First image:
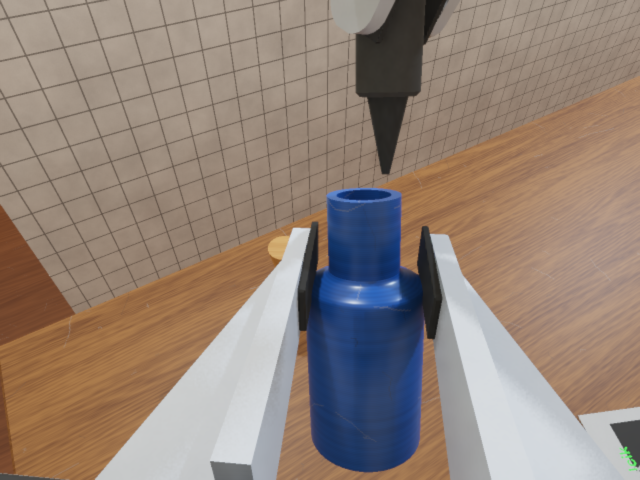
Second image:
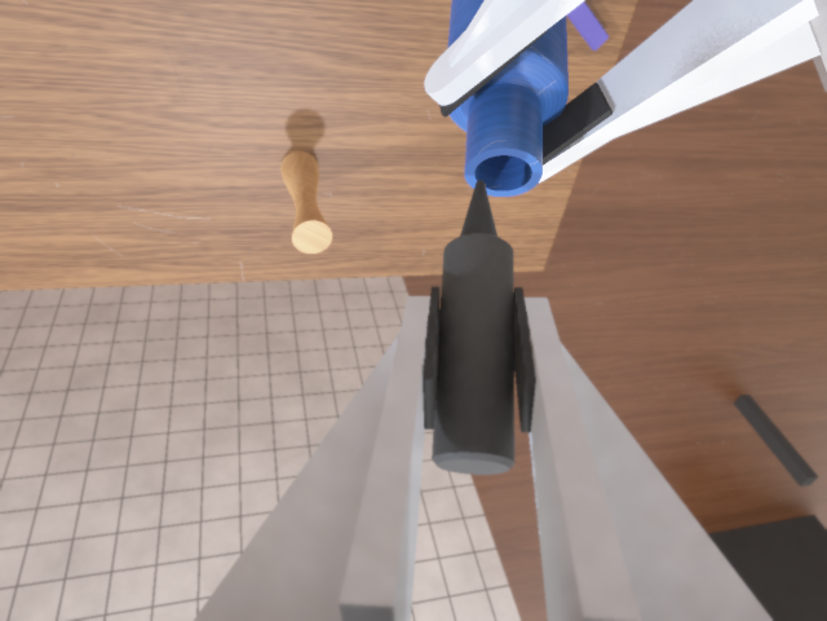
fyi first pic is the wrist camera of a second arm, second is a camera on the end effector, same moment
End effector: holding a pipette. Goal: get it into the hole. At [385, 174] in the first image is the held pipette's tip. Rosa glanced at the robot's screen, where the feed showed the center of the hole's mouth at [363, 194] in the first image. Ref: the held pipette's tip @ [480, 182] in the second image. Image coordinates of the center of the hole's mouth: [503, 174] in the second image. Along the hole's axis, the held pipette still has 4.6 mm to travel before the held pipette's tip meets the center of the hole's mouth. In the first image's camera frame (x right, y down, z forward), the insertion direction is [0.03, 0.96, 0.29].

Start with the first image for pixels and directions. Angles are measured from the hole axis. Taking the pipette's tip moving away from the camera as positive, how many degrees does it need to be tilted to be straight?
-2°

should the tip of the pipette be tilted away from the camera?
no

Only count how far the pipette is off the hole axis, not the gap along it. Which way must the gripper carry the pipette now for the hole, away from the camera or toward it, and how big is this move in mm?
Toward the camera, 2.6 mm.

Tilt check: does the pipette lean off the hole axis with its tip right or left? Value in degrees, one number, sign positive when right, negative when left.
-1

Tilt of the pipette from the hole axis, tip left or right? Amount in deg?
left, 1°

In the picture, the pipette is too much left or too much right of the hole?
Too much right

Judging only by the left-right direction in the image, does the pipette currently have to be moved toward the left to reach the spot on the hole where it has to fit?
Yes

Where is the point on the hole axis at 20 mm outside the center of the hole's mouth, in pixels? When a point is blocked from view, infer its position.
[363, 110]

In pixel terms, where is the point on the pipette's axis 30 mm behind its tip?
[389, 41]

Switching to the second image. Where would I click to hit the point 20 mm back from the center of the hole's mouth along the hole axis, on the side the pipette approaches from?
[501, 246]

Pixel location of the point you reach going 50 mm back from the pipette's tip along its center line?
[474, 389]

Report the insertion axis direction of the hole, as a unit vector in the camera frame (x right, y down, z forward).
[0.08, -0.91, 0.41]

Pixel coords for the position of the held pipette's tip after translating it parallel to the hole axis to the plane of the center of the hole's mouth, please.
[481, 166]

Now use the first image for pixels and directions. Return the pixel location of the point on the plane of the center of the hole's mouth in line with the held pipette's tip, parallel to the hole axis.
[385, 192]
